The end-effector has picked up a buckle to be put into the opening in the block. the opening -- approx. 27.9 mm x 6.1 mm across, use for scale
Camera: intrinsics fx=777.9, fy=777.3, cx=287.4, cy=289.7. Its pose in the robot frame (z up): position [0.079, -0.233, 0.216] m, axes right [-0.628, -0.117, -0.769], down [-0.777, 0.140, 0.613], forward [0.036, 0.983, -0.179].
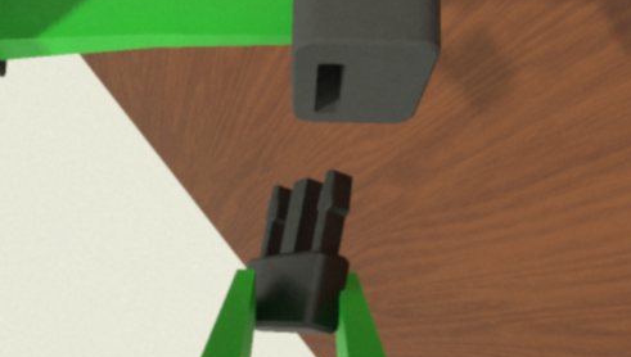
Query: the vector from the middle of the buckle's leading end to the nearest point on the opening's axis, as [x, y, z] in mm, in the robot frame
[-3.0, 7.6, -3.5]

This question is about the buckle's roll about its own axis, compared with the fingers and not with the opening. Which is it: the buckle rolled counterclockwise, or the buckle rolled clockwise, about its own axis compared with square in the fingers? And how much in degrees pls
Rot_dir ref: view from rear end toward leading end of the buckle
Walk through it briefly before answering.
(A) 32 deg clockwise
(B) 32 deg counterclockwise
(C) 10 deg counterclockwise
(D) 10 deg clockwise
Across its leading end, its midline runs from [300, 178] to [320, 185]
Square in the fingers, that would run from [299, 179] to [322, 184]
So it's rolled about 32° clockwise
Answer: A

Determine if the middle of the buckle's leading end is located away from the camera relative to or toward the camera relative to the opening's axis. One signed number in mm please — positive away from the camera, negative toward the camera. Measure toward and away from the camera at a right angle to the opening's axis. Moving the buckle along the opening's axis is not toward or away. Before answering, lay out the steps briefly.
Leading end at [310, 182], opening at [328, 90]
Gap along the axis ≈ 24.0 mm
Pushed straight in, it lands at [313, 74]
Its miss has a component of 15.1 px toward the camera
Scale that way ≈ 1.84 px/mm
Offset = 15.1 / 1.84 = 8.2 mm
Answer: -8.2

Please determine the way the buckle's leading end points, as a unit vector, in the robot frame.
[0.64, -0.02, -0.77]

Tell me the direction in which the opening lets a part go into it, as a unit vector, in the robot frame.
[0.75, 0.00, -0.66]

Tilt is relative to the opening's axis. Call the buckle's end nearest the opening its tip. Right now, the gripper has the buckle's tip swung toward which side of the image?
Right

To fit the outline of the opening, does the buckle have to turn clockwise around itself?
no

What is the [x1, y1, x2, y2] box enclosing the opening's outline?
[313, 63, 346, 113]

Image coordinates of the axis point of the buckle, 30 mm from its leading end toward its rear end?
[284, 319]

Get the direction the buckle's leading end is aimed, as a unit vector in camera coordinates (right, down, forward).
[0.19, -0.97, 0.14]

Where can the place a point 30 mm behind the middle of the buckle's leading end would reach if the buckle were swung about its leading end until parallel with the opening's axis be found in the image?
[307, 322]
